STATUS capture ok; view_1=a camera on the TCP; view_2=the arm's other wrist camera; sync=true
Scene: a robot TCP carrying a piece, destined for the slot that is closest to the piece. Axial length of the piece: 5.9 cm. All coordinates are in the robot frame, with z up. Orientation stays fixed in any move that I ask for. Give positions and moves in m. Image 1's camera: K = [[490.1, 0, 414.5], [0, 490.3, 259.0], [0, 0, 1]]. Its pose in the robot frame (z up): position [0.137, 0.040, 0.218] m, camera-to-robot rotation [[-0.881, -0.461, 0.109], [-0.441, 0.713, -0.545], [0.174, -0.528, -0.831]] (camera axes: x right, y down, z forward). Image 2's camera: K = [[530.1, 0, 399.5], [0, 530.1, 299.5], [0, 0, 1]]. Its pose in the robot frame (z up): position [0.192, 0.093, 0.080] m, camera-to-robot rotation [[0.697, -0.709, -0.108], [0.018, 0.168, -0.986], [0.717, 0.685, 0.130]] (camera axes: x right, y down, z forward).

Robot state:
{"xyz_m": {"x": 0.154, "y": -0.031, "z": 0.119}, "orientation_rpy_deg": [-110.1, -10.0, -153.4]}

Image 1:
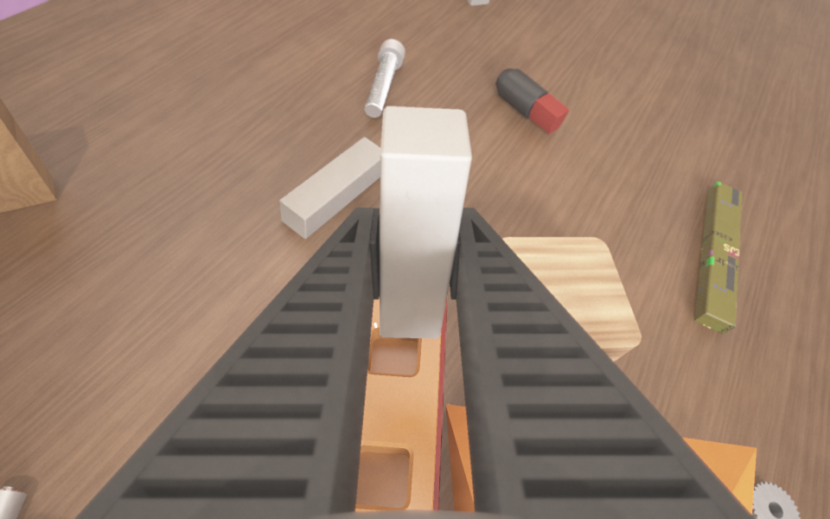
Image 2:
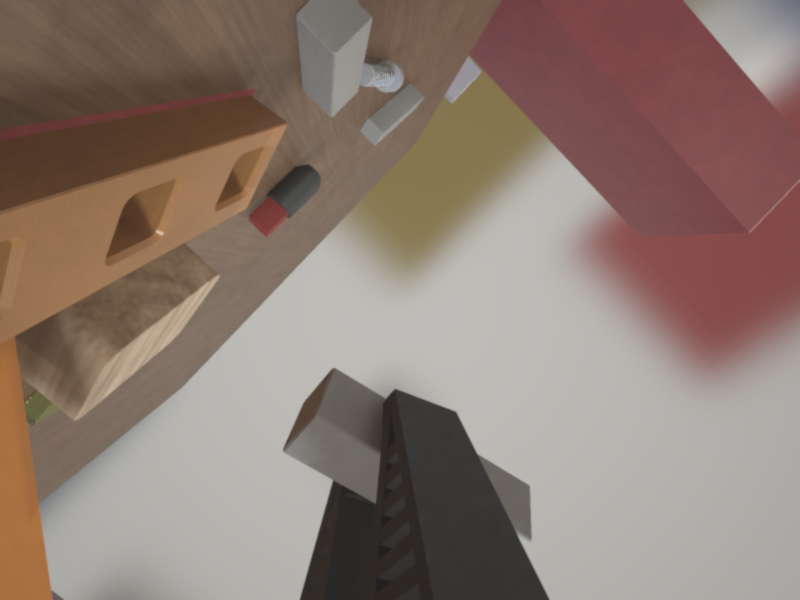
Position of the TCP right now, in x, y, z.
{"x": 0.154, "y": -0.031, "z": 0.119}
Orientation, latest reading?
[-110.1, -10.0, -153.4]
